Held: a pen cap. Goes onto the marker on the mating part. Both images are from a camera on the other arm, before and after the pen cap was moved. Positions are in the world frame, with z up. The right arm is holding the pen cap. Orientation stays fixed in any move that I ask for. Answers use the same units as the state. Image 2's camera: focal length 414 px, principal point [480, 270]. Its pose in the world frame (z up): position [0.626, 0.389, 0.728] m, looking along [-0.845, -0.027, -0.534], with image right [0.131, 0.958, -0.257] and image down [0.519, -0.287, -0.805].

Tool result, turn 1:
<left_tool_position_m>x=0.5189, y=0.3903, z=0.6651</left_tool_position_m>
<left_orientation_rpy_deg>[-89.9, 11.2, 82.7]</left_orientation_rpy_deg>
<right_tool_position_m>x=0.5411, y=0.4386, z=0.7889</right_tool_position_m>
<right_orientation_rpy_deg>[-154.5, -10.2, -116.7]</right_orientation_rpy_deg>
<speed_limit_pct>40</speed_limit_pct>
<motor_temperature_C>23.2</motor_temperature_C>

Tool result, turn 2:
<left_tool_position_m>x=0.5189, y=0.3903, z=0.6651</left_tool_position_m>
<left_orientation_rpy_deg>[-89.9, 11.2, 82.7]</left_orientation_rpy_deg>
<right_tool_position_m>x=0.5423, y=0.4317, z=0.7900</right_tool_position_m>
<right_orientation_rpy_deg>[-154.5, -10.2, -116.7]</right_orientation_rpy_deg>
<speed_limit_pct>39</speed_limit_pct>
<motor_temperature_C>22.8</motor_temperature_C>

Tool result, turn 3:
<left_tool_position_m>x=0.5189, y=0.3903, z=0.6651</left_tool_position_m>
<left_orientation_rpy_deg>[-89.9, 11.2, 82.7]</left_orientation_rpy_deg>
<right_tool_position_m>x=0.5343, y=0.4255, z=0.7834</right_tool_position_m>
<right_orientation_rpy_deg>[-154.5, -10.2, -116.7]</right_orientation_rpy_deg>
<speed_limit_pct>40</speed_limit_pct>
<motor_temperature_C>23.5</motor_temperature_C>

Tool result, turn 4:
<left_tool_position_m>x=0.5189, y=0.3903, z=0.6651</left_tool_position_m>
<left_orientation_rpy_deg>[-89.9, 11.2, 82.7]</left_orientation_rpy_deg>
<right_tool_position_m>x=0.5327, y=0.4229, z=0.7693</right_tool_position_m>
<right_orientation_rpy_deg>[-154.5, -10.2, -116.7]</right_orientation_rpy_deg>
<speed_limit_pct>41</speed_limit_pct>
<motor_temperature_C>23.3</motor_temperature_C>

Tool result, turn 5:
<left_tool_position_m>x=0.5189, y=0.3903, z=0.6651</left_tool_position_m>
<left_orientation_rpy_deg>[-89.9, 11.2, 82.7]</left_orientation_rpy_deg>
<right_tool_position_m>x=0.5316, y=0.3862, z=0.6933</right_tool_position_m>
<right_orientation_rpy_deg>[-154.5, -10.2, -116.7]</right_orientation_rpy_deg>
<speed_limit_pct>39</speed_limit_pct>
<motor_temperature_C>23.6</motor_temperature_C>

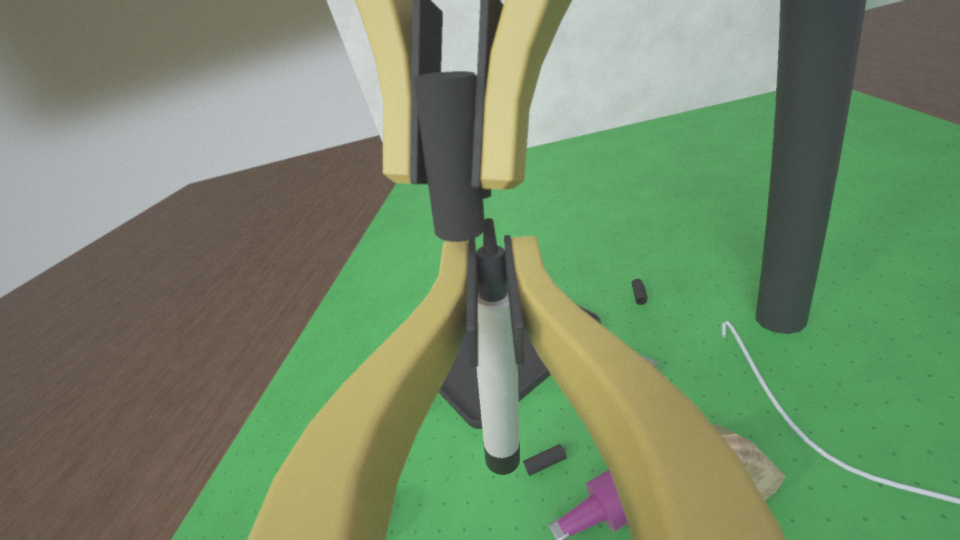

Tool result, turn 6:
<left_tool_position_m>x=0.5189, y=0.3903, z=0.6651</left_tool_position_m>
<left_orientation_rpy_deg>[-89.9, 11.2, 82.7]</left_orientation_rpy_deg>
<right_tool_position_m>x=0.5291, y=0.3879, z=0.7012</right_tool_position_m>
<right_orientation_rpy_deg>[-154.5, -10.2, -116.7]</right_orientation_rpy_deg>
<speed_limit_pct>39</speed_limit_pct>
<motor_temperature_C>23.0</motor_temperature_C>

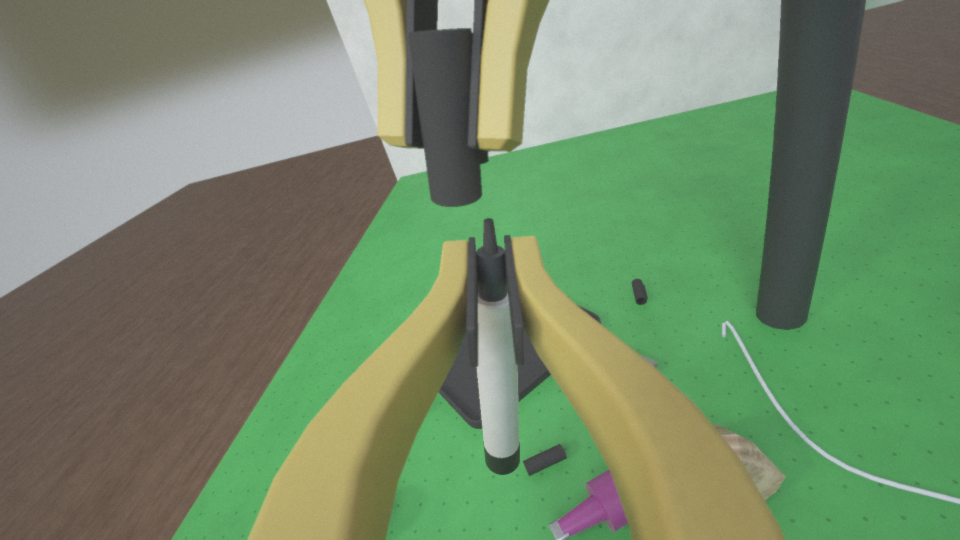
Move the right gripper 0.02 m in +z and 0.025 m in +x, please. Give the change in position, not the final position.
x=0.0250, y=0.0000, z=0.0200
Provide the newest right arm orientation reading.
[-154.5, -10.2, -116.7]
